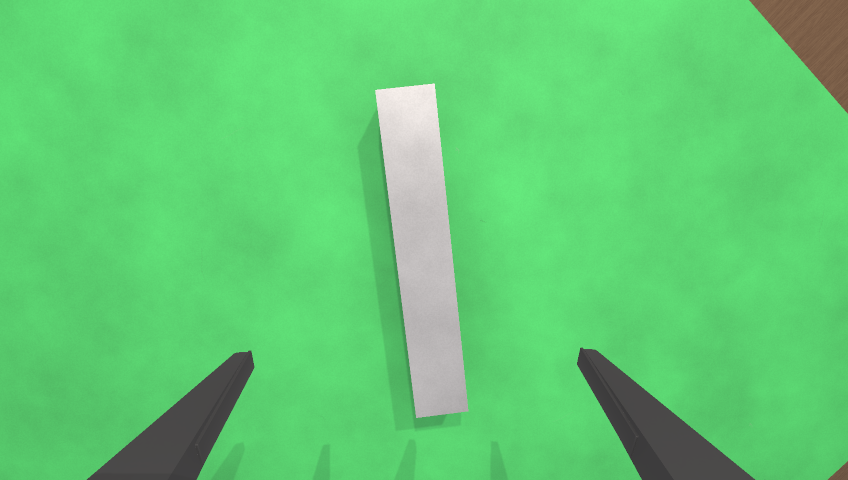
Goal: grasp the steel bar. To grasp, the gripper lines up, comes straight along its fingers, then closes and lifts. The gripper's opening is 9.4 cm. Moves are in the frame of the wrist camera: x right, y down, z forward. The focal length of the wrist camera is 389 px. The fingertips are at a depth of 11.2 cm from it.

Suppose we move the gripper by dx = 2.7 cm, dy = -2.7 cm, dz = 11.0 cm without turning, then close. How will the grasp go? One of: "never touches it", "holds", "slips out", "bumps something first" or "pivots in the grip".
holds

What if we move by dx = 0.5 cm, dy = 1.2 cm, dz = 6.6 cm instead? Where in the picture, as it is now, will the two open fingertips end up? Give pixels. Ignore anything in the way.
(328, 340) and (533, 338)

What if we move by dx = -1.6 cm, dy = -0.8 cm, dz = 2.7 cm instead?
(239, 313) and (503, 312)

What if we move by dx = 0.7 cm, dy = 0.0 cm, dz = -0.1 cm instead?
(276, 359) and (603, 356)

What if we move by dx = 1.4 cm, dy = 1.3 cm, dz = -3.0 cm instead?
(259, 462) and (697, 453)

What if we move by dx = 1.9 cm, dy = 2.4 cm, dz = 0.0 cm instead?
(319, 441) and (642, 435)

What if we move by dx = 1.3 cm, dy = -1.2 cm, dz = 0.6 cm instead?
(304, 313) and (612, 311)

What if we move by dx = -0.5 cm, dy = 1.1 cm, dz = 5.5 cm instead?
(298, 344) and (517, 342)
